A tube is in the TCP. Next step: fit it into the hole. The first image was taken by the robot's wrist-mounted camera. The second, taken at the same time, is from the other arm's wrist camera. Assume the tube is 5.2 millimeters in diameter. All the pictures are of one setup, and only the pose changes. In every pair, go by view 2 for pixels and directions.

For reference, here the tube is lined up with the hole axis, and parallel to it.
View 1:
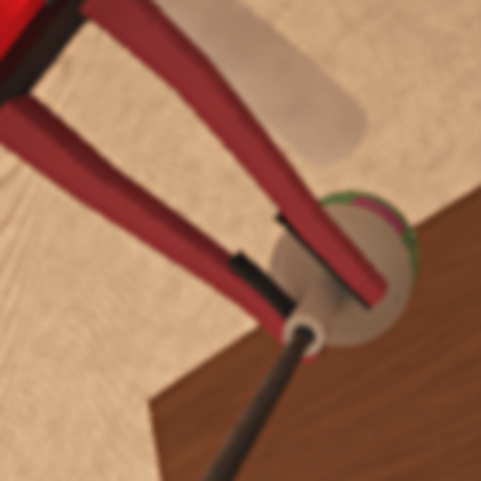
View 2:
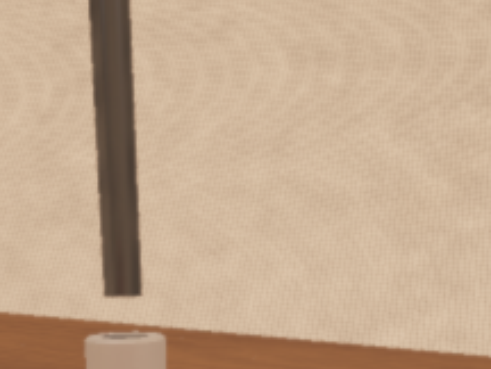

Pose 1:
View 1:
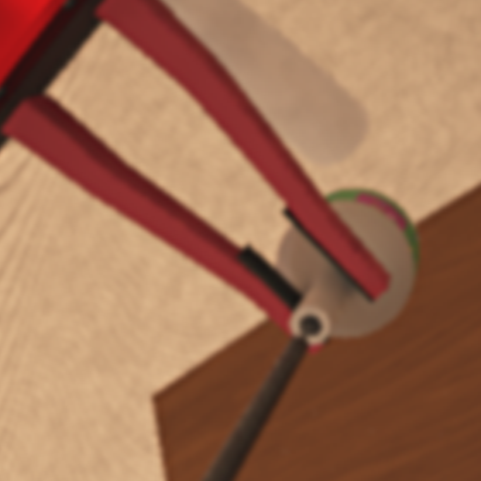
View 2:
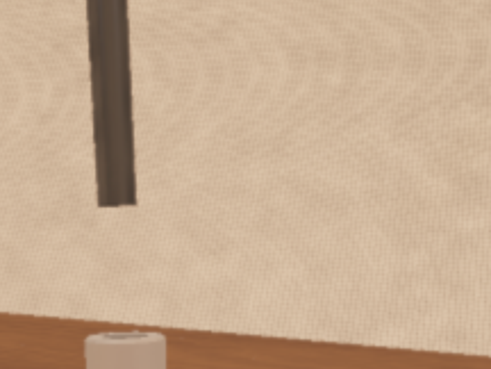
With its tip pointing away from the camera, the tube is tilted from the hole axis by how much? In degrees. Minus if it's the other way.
0
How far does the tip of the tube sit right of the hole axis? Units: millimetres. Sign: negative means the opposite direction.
-0.2
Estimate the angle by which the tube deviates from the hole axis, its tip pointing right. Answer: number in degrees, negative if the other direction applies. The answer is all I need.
0
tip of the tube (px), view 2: [117, 206]
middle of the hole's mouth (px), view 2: [125, 336]
